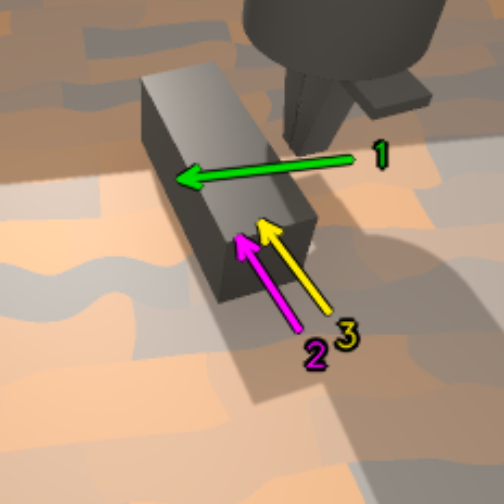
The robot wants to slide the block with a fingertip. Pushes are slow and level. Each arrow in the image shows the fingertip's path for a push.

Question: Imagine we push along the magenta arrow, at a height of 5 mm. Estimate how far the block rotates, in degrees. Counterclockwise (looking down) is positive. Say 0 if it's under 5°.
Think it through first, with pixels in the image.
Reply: The push goes from (298, 329) to (239, 238).
In the image, it goes mostly up.
The center of mass is at (216, 173). Projected to the push's height, it's at (213, 196).
The push's line passes through the center of mass.
Pushing up, through the center of mass, slides it with almost no turn.
Answer: 0
